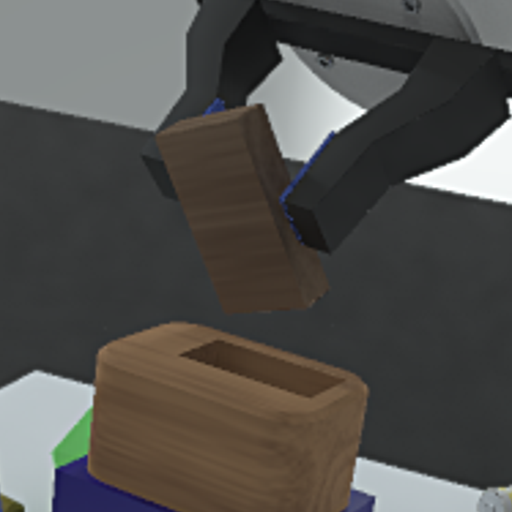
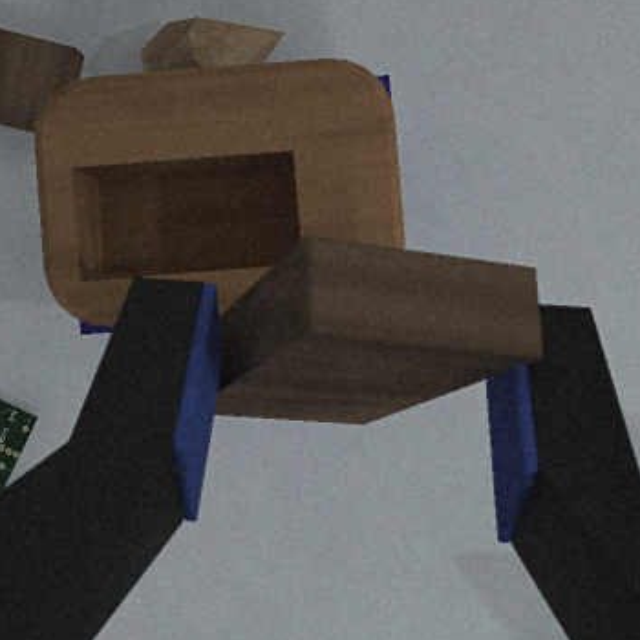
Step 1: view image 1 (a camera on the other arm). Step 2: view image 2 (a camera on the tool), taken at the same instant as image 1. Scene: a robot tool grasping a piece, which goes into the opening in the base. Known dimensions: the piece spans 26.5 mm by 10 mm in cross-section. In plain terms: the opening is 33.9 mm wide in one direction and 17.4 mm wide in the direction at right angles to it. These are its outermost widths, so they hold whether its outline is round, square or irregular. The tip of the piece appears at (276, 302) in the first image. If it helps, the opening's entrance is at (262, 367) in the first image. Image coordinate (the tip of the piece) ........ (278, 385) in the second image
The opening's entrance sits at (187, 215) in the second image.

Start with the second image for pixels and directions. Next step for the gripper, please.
Swing the piece's rear end 21° left and 17° down in the image, pivoting on its tip. Roll it 8° counterclockwise, as seen from its rear end. Shift the piece 14.3 mm left and 24.9 mm up in the image. Then guide it straight in.
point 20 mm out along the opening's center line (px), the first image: (274, 281)
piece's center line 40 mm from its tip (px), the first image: (218, 147)
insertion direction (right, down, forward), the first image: [-0.13, 0.92, 0.36]
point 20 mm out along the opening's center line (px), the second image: (165, 207)
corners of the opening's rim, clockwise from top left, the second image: (71, 167), (293, 150), (302, 263), (80, 281)
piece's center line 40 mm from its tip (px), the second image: (400, 315)
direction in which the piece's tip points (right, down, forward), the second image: [-0.38, 0.31, 0.87]
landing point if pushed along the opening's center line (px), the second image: (280, 379)
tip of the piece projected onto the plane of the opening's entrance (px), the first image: (272, 330)
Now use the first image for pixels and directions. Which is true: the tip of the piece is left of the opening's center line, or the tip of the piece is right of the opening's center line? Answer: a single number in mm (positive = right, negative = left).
1.2
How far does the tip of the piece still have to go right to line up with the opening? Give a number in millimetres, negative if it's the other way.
-1.2
